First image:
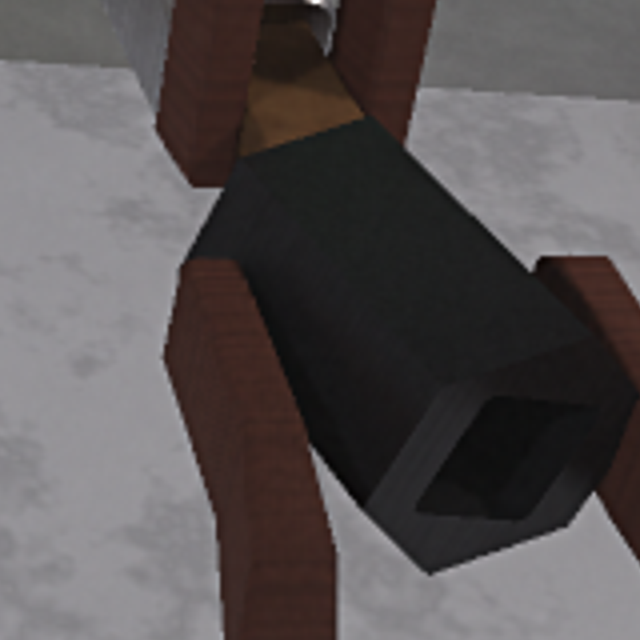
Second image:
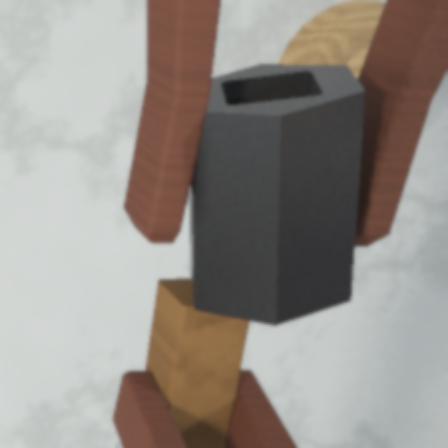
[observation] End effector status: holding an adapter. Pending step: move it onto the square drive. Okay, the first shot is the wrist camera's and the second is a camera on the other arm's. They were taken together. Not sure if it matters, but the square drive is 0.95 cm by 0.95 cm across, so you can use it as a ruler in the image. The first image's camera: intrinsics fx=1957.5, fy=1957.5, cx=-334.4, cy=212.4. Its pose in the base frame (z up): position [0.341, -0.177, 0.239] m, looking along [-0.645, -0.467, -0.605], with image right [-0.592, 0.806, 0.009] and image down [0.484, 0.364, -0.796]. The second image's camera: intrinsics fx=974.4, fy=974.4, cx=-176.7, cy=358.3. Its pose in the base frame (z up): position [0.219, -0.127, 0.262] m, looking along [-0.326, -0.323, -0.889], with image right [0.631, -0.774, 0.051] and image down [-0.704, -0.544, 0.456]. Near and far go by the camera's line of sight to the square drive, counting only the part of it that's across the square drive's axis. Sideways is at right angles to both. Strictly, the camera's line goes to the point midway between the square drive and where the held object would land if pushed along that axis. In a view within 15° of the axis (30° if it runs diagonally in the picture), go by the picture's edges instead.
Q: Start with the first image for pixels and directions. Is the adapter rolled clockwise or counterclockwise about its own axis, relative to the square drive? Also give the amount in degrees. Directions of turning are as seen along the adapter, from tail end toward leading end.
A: clockwise, 19°

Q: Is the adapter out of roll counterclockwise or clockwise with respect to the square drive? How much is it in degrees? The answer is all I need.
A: clockwise, 19°

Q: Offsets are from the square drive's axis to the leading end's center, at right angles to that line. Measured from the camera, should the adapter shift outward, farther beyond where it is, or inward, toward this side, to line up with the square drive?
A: Outward

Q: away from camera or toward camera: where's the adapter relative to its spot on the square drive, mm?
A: toward camera, 7.4 mm

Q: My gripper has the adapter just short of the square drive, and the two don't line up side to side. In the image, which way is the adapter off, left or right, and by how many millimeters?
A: Left, 1.9 mm

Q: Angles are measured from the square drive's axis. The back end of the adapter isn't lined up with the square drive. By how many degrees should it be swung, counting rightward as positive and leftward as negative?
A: -10°

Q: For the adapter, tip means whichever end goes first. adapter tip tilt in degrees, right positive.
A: -10
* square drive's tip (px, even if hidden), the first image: (349, 260)
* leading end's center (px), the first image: (302, 227)
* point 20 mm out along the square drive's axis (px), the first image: (449, 443)
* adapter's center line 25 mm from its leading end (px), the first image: (500, 451)
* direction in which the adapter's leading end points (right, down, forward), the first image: [-0.25, -0.57, 0.78]
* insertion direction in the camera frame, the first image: [-0.07, -0.61, 0.79]
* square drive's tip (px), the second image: (204, 290)
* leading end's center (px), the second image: (266, 288)
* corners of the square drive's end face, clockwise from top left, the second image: (156, 279), (224, 276), (255, 303), (183, 306)
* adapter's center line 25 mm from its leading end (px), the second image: (269, 95)
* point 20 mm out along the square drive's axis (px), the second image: (229, 141)
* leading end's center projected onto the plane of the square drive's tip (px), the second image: (263, 304)
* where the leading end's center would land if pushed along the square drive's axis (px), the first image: (292, 209)
